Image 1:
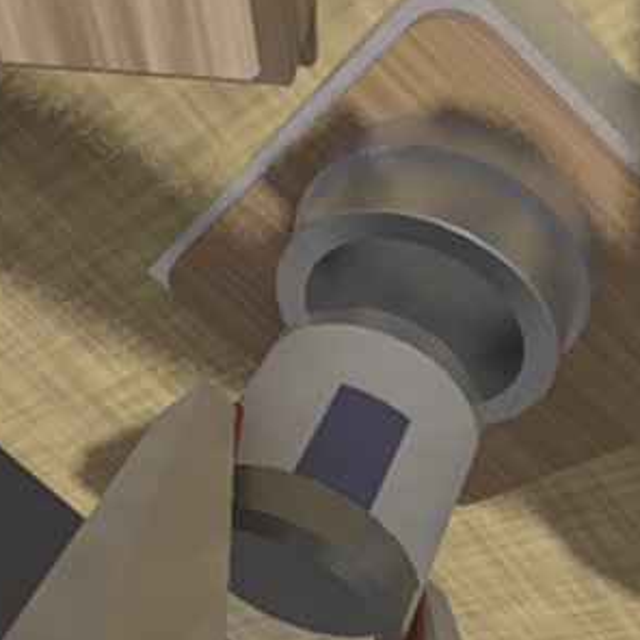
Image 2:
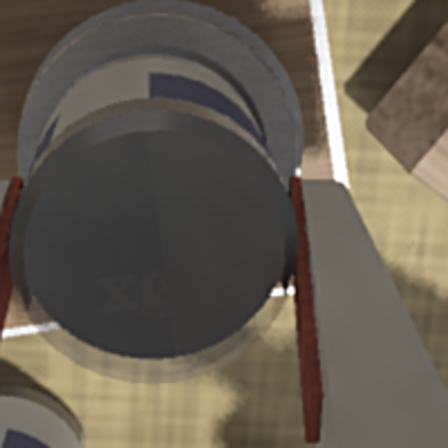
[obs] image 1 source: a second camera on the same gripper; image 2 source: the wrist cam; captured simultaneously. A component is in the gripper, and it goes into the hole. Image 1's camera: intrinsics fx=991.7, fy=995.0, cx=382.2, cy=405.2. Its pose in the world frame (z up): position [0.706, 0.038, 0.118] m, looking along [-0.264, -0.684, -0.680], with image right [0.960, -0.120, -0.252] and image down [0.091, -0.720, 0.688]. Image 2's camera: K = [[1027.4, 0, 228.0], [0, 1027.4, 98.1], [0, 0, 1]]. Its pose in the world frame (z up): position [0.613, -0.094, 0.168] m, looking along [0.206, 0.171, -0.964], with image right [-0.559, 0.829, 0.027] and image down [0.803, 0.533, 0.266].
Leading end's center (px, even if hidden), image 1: (380, 387)
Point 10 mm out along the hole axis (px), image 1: (391, 372)
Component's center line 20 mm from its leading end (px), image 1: (335, 476)
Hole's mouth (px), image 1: (411, 329)
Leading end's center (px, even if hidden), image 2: (151, 159)
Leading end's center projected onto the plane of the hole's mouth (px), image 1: (405, 332)

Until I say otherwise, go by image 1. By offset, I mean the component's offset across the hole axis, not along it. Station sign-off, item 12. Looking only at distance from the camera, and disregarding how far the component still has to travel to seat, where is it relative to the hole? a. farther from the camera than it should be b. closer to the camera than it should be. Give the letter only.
a

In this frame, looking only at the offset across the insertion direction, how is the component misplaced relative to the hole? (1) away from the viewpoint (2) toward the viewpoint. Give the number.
1
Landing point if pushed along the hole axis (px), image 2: (156, 146)

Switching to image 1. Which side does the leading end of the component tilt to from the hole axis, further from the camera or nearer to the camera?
Further
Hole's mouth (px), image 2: (157, 155)
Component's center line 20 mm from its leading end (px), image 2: (153, 196)
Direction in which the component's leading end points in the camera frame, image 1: [0.33, -0.67, 0.67]
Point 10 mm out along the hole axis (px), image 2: (153, 165)

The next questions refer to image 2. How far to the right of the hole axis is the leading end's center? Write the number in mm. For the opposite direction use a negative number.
-0.1

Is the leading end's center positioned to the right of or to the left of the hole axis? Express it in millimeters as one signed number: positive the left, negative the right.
0.1
